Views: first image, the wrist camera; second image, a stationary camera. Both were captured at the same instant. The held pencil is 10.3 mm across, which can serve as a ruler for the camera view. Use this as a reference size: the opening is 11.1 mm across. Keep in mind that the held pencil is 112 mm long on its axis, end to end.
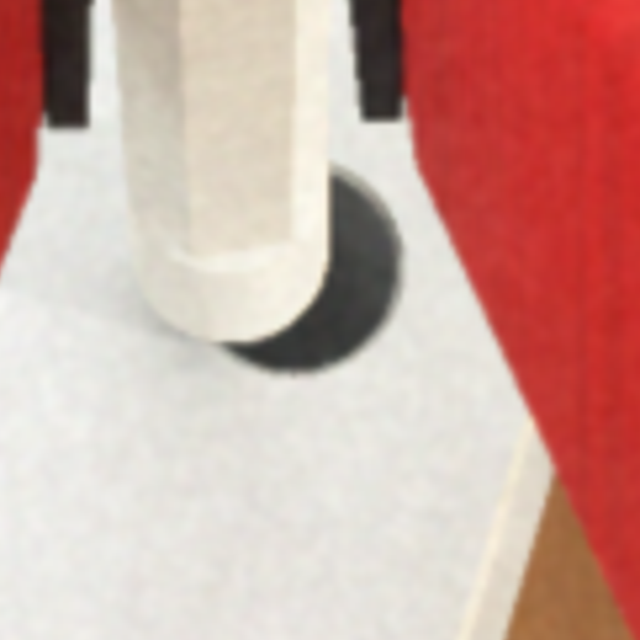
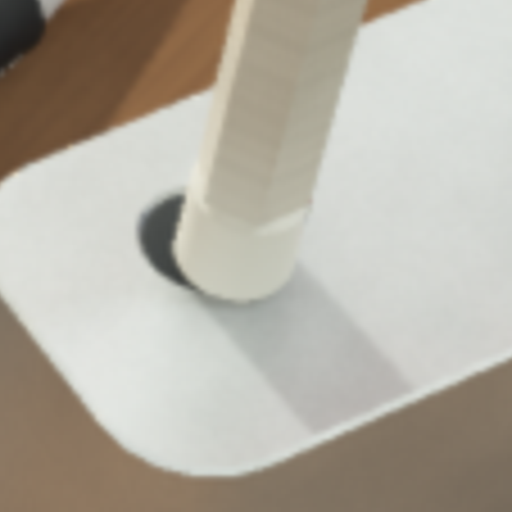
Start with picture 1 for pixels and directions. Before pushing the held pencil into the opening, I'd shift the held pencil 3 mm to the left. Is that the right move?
Not yet. That move goes the wrong way. Shift the held pencil 3 mm to the right. Then push it straight in.
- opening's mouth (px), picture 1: (291, 263)
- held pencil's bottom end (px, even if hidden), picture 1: (229, 252)
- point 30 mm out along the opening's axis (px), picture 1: (292, 28)
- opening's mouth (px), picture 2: (205, 238)
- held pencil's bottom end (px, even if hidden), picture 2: (232, 259)
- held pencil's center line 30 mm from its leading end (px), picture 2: (291, 35)
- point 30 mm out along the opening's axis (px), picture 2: (267, 8)
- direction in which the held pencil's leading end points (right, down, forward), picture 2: [0.01, 0.57, 0.82]
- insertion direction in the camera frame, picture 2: [-0.01, 0.58, 0.81]
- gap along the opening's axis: 0 mm
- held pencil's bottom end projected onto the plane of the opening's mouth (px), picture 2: (232, 261)
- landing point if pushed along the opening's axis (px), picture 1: (229, 254)

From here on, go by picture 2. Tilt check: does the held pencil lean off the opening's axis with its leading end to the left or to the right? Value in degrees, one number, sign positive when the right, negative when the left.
1

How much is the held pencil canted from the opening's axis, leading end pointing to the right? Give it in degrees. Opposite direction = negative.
1
